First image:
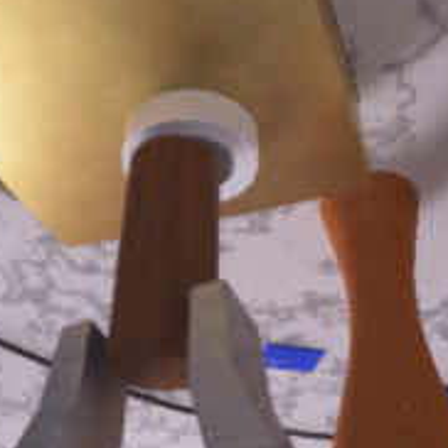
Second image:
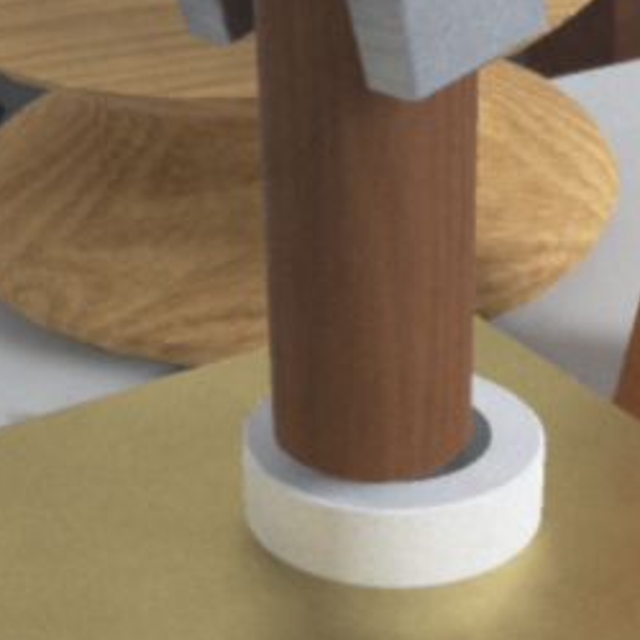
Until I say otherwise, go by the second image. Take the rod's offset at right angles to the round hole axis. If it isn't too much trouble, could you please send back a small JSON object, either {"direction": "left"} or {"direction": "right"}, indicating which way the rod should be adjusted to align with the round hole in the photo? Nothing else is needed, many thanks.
{"direction": "right"}
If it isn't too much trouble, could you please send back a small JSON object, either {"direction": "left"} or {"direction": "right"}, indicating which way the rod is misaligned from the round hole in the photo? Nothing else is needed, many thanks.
{"direction": "left"}
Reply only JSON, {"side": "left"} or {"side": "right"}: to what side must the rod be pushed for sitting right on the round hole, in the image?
{"side": "right"}
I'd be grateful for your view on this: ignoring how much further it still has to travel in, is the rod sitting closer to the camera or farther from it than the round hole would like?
closer
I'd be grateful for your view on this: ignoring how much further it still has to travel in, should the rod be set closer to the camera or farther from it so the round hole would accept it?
farther
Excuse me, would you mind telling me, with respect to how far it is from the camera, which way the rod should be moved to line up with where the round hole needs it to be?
Farther from the camera
